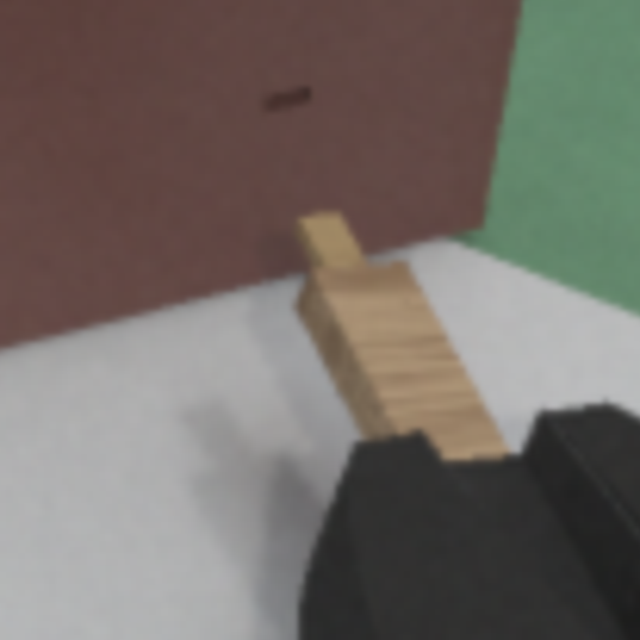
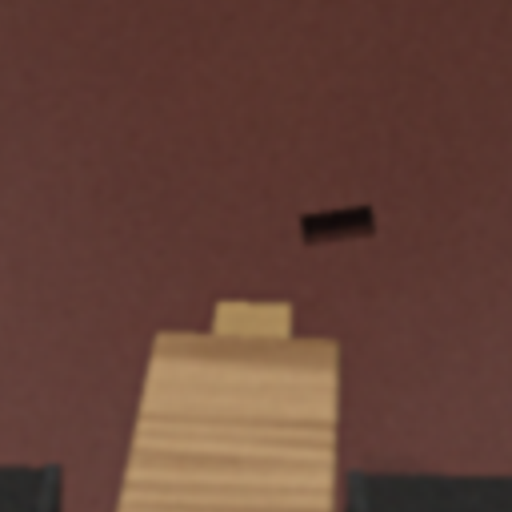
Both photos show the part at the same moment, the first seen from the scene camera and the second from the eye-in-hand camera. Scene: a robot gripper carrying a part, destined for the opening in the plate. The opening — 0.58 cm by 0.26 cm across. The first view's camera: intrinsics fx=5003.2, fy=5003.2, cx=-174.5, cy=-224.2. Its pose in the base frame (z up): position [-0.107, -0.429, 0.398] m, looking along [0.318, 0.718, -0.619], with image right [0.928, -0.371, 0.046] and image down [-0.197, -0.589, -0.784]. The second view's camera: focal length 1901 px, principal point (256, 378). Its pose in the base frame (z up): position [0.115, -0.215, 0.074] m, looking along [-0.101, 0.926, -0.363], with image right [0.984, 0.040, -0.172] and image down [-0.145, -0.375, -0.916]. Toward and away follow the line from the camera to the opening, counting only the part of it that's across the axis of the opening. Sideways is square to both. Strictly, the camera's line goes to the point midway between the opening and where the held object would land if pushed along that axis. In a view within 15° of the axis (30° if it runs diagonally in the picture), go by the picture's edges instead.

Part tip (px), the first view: (316, 221)
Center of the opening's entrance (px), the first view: (287, 100)
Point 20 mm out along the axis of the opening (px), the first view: (368, 218)
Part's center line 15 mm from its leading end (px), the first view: (372, 326)
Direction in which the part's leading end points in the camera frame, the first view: [-0.33, -0.68, 0.66]
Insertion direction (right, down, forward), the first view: [-0.37, -0.59, 0.72]
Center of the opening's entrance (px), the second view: (337, 225)
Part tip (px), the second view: (254, 315)
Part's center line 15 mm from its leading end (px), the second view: (240, 423)
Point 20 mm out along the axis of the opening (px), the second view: (337, 313)
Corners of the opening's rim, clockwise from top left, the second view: (298, 215), (371, 204), (376, 235), (304, 247)
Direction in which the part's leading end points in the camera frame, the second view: [0.06, -0.48, 0.88]
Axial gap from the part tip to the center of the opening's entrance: 19 mm
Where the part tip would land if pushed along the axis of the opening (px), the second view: (264, 231)
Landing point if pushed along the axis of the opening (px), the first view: (240, 108)

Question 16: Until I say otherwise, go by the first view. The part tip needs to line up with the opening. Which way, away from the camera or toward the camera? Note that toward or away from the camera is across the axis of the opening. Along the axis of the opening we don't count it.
Away

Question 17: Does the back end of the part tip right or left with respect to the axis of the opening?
Left

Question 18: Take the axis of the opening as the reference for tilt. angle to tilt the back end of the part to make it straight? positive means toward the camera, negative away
+5°

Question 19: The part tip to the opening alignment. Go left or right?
Right

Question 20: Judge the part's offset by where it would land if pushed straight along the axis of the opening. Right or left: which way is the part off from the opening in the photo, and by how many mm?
Left, 5 mm

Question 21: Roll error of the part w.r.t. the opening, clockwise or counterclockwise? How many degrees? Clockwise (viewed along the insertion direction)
Clockwise, 12°

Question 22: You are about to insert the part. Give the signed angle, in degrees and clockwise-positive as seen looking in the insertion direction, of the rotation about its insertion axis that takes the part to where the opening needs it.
-12°

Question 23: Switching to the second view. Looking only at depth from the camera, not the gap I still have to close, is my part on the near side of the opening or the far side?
It's on the far side.

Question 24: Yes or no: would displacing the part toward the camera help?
Yes

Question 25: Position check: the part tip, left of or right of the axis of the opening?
Left

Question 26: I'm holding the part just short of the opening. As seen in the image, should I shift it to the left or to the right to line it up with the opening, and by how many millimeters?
To the right, 6 mm
